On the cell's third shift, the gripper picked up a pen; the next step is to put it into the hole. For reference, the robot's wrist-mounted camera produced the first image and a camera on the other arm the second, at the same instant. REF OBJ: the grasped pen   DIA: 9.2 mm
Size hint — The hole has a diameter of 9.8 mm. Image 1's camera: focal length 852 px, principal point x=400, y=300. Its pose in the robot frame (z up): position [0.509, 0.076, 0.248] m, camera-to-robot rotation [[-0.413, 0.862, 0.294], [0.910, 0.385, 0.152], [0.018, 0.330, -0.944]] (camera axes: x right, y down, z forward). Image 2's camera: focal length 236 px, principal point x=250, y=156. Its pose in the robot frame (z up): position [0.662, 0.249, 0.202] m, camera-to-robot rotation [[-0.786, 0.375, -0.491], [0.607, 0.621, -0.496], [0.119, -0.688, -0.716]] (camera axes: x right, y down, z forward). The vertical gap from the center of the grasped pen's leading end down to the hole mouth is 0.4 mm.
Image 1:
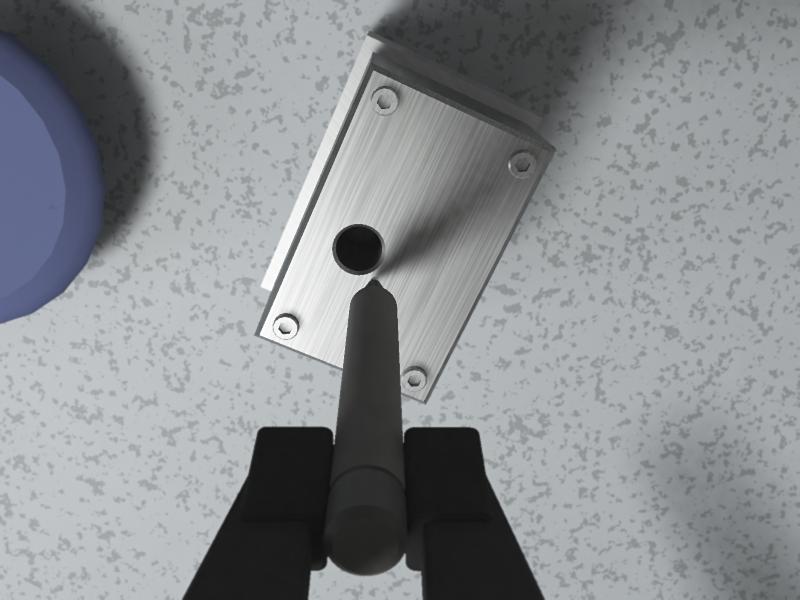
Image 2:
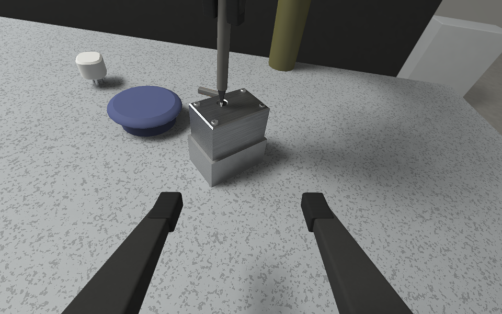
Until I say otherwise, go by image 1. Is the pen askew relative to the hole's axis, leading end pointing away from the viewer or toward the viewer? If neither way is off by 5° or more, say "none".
none
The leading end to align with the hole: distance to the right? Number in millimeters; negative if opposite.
-4
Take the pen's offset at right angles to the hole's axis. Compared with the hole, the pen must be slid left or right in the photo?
Left
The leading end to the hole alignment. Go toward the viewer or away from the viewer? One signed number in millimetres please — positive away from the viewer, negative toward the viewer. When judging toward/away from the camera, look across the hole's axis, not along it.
-6
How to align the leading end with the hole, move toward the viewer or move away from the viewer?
Toward
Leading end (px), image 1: x=374, y=278
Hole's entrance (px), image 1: x=358, y=249
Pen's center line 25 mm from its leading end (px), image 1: x=373, y=320
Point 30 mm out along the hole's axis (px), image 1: x=354, y=296
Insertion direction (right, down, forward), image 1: [-0.02, -0.33, 0.94]
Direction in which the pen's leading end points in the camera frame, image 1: [-0.02, -0.33, 0.94]
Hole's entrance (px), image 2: x=222, y=102
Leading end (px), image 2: x=221, y=106
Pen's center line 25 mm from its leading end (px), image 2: x=222, y=81
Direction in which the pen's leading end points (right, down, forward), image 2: [-0.12, 0.69, 0.72]
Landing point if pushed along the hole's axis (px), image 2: x=221, y=106
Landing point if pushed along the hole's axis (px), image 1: x=374, y=278
